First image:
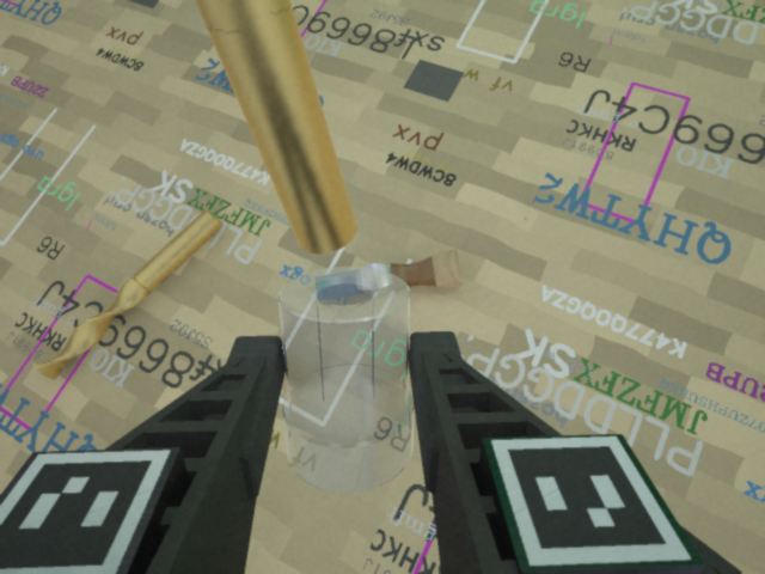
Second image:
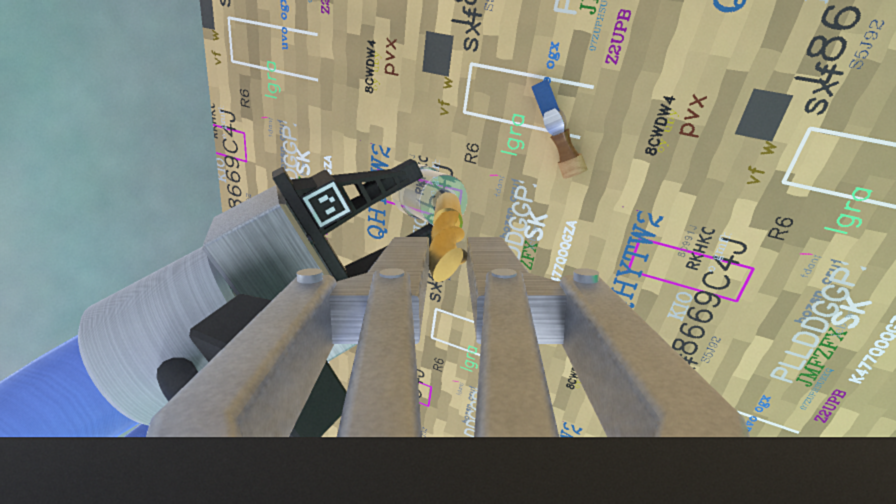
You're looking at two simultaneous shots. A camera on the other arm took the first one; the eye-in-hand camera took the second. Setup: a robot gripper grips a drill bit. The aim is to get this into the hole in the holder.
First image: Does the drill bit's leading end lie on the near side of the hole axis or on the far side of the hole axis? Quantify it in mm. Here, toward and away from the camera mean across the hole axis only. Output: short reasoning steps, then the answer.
The first image: leading end at (329, 237), hole at (344, 289)
The second image: leading end at (447, 204), hole at (444, 201)
Let g be the gap along the axis, d the offset away from the first image's camera, and s the offset to the right in the first image
s ≈ -2.4 mm
In the first image it looks 9.6 mm out along the axis: 0.91 g + 0.42 d + 0.01 s = 9.6
In the second image it looks 0.6 mm across the axis (down is positive): -0.8 d + 0.6 s = 0.6
Solving: g = 11.8 mm, d = -2.6 mm
Final answer: near side, 2.6 mm

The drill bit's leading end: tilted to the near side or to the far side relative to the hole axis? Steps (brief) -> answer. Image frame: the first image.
If it were straight, the drill bit would be seen about 72° from end-on
It's seen about 52° from end-on
Its tail end leans 72 - 52 = 20° to the near side, so its leading end points to the far side
Final answer: far side

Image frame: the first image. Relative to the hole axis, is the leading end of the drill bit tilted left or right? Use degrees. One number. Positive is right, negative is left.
13
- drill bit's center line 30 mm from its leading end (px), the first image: (270, 73)
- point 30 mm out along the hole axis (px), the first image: (338, 130)
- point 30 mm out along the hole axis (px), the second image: (472, 212)
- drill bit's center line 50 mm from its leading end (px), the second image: (447, 225)
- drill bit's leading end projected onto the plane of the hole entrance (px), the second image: (437, 200)
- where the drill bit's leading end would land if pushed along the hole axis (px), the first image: (332, 296)
